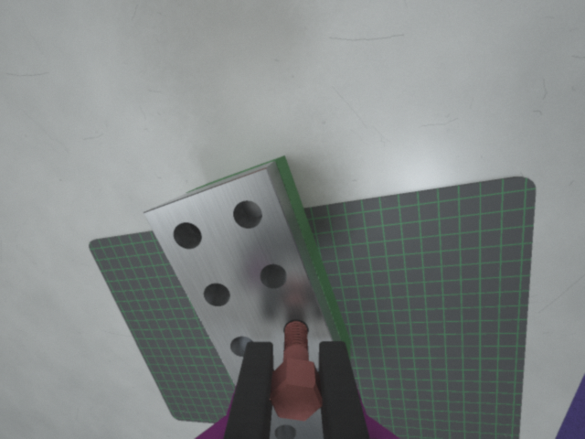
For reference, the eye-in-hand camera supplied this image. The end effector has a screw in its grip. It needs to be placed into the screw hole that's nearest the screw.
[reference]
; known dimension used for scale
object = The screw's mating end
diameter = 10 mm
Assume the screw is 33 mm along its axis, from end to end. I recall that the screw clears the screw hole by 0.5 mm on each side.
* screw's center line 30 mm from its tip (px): [296, 395]
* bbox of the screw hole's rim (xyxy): [283, 319, 308, 340]

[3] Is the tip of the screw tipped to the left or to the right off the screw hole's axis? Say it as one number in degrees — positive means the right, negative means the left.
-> 0

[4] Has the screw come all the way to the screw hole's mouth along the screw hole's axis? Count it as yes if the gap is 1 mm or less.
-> yes
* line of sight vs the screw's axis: 39°

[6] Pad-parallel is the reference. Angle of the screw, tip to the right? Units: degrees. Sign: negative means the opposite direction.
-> 0
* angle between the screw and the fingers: 0°
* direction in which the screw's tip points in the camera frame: [0.00, -0.27, 0.96]
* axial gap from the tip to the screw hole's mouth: 0.2 mm
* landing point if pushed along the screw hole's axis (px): [295, 330]

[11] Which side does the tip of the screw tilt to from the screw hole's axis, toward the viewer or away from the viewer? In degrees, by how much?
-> 0°
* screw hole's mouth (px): [296, 330]
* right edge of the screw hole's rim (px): [308, 330]
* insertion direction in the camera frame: [-0.01, -0.27, 0.96]
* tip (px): [295, 330]
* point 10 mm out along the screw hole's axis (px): [296, 347]

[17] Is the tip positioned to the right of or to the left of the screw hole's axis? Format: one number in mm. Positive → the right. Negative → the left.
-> -0.1
